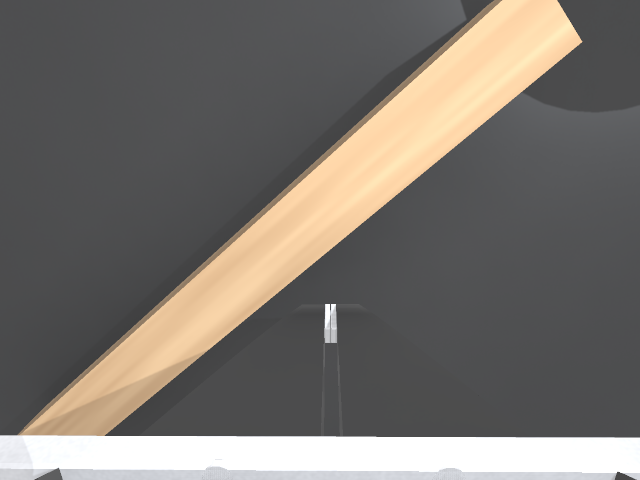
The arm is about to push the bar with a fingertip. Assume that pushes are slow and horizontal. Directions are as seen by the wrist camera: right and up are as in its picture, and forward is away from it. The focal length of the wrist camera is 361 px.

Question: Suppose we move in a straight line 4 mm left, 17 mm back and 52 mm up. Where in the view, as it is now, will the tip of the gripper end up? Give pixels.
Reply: [319, 139]

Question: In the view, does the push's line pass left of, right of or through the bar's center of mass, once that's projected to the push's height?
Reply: Right of it

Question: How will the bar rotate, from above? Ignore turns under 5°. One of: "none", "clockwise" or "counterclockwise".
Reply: counterclockwise

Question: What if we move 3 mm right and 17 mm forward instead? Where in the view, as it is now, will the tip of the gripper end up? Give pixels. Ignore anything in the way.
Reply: [337, 301]

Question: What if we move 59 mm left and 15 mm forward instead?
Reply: [170, 302]
